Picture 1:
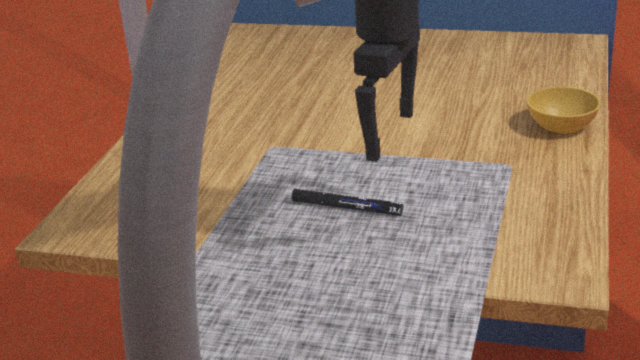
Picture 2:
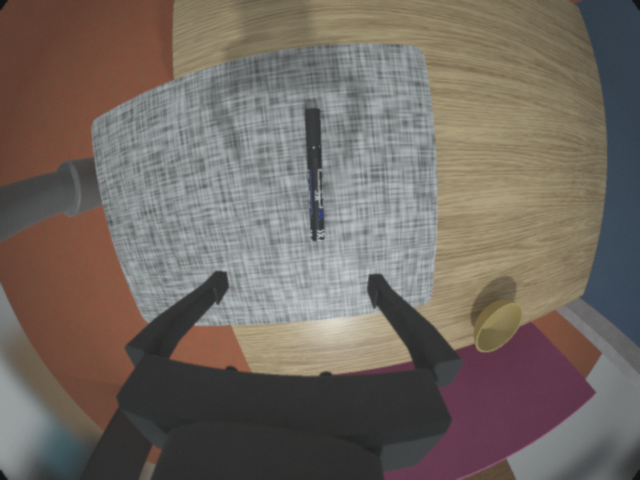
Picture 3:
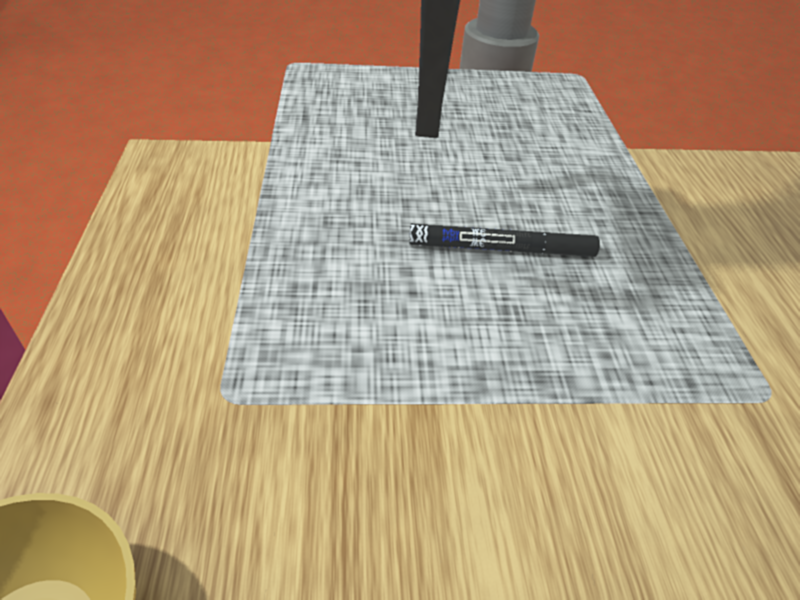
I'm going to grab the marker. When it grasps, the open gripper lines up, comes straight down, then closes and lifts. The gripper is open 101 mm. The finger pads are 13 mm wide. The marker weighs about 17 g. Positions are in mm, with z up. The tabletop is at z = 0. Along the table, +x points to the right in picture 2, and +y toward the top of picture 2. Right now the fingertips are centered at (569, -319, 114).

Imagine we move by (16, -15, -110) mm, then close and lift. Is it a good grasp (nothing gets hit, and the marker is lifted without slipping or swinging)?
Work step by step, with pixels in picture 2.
Open fingertips: (274, 245) and (361, 246)
Their height above the table: 4 mm
Way in: clear.
Between the pads: nothing. They close 3 mm to the side of it.
Answer: No
